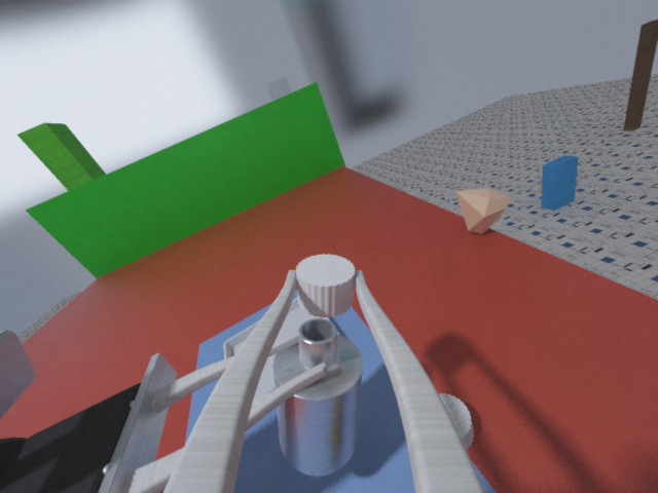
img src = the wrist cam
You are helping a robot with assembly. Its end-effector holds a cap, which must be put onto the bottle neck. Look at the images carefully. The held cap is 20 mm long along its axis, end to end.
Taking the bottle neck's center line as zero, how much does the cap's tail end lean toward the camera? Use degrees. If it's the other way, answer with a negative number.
8
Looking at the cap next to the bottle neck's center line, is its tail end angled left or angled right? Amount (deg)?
0°
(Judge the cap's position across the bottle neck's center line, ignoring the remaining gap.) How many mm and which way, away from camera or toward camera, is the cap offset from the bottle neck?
1.8 mm toward the camera.
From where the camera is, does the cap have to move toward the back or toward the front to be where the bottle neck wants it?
back
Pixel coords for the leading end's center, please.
(325, 298)
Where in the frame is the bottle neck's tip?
(317, 329)
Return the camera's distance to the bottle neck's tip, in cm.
16.1 cm
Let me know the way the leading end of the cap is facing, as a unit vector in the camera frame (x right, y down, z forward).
[-0.01, 0.88, 0.47]
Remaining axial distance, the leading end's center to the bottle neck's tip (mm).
23.3 mm
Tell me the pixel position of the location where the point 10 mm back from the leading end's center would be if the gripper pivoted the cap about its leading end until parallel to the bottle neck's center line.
(325, 282)
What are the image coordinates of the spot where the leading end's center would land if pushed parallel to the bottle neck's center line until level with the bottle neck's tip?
(325, 331)
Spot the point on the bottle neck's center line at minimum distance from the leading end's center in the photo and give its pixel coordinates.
(317, 296)
